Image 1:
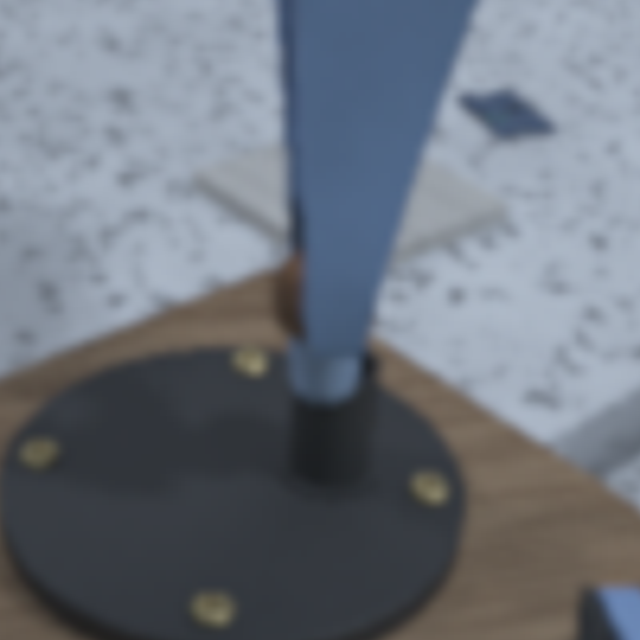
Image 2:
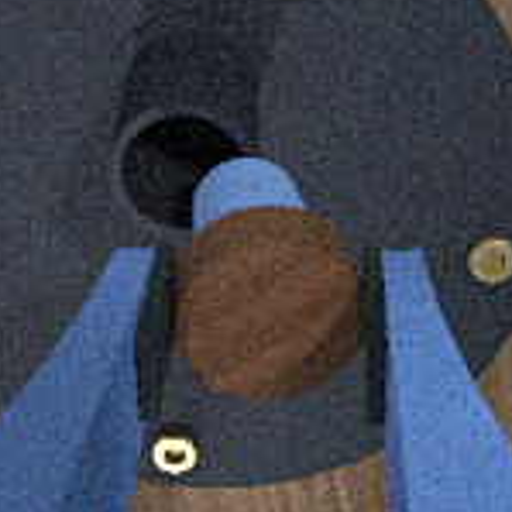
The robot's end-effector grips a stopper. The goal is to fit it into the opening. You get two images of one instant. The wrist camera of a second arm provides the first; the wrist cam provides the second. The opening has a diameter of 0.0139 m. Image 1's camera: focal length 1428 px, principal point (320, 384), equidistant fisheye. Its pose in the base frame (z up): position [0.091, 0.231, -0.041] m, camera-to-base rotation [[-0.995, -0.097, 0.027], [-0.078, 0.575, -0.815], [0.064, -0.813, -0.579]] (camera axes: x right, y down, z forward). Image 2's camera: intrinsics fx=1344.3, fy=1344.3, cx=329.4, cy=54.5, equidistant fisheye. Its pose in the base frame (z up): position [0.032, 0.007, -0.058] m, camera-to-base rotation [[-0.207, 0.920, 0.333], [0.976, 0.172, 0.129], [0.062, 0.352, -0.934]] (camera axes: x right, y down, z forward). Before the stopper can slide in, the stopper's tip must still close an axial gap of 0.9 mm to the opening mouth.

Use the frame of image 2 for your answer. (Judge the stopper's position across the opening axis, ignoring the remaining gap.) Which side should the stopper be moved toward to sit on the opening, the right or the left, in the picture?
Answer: left
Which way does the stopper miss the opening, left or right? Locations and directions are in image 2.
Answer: right
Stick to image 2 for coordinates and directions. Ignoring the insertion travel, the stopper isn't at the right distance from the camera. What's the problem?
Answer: It's too far from the camera.
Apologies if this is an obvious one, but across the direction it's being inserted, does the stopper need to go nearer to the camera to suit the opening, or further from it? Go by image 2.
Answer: nearer
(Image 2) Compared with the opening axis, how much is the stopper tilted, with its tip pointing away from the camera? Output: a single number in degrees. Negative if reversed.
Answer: -3.6
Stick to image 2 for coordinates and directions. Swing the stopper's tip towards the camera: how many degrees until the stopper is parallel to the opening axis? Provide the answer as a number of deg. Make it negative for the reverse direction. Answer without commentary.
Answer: -3.6
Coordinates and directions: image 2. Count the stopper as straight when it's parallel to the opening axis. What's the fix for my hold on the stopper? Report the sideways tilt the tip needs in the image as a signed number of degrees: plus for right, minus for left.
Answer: 6.2°
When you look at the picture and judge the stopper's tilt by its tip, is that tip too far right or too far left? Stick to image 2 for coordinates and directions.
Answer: The tip is too far left.
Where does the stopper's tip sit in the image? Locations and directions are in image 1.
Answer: (324, 379)
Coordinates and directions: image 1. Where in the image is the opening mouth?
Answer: (337, 362)
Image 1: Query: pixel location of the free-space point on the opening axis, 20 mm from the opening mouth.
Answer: (345, 270)
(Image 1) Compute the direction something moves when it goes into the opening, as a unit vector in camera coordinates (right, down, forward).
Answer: [-0.06, 0.81, 0.58]
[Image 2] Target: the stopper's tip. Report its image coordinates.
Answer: (245, 203)
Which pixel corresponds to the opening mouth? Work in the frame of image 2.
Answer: (183, 173)
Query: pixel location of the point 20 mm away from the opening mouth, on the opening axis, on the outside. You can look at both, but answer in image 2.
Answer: (176, 263)
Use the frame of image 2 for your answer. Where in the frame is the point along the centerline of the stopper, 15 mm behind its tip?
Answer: (261, 279)
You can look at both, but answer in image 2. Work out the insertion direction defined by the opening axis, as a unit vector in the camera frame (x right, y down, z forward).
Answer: [-0.06, -0.35, 0.93]
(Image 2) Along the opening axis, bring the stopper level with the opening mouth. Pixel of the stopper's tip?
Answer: (245, 200)
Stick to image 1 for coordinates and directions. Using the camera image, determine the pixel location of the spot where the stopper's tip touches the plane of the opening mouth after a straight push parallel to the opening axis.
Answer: (323, 383)
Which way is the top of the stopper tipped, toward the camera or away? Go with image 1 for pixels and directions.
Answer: toward
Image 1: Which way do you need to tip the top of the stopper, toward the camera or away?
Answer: away
